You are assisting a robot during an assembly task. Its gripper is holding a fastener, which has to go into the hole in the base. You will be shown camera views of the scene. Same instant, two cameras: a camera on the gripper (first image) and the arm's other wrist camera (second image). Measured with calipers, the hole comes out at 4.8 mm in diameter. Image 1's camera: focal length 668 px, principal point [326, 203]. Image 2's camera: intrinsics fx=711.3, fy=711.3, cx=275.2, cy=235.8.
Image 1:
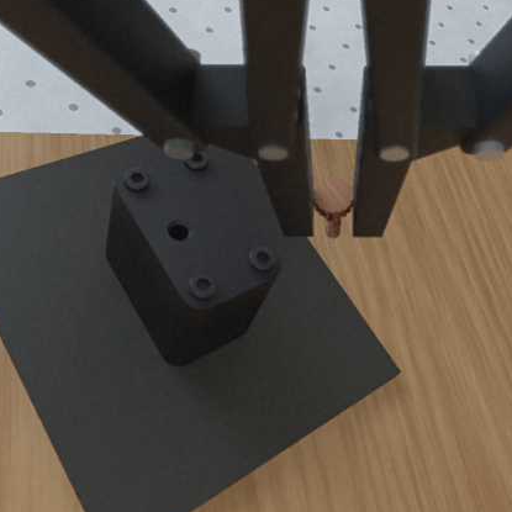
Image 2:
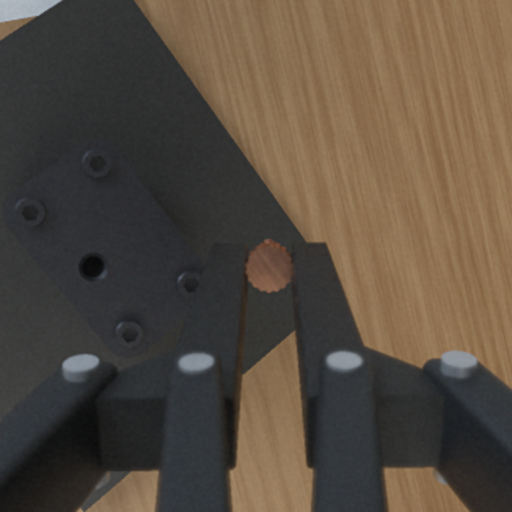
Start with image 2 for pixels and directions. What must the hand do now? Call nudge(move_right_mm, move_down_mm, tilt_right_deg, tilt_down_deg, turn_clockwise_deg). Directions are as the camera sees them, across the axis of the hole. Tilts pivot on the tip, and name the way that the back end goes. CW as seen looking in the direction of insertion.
nudge(-38.4, 4.1, 18, -9, 0)
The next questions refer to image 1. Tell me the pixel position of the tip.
[333, 232]
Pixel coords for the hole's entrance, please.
[180, 230]
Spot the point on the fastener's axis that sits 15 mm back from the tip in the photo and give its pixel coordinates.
[333, 206]
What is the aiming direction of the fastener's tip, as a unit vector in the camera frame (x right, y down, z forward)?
[0.00, 0.46, 0.89]
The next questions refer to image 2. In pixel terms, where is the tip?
[269, 247]
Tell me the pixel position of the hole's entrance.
[93, 267]
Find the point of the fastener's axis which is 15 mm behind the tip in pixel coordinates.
[269, 262]
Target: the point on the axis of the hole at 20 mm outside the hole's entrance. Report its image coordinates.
[102, 275]
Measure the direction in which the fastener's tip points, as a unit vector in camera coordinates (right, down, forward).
[-0.01, -0.19, 0.98]
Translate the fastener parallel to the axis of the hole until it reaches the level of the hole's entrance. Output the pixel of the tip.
[260, 245]
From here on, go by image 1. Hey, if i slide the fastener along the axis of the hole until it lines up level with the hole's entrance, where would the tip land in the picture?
[324, 245]
